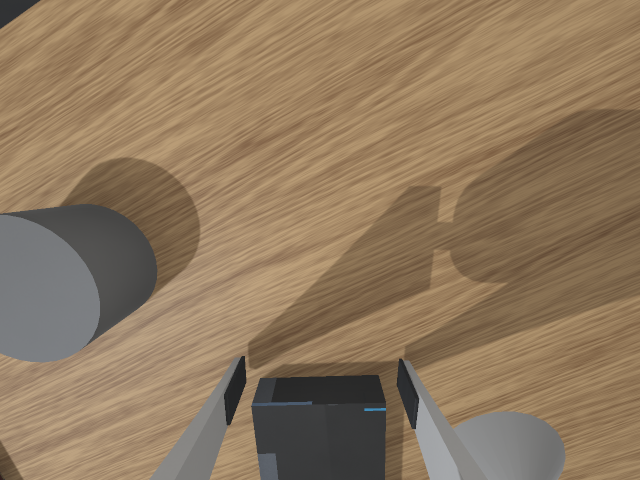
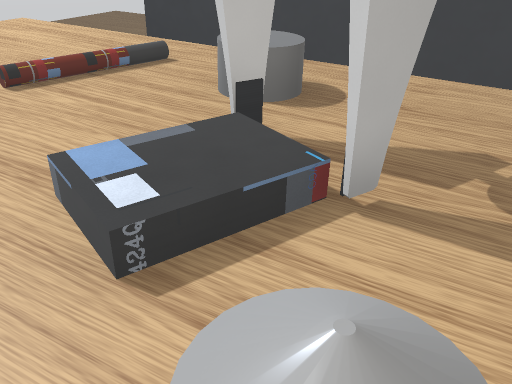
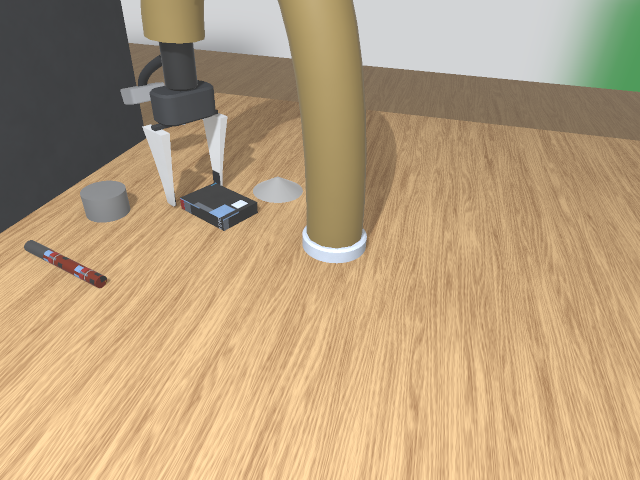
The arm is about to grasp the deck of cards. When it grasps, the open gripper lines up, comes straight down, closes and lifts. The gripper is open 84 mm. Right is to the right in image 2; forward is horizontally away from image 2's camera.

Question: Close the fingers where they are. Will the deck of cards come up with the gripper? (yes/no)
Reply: no
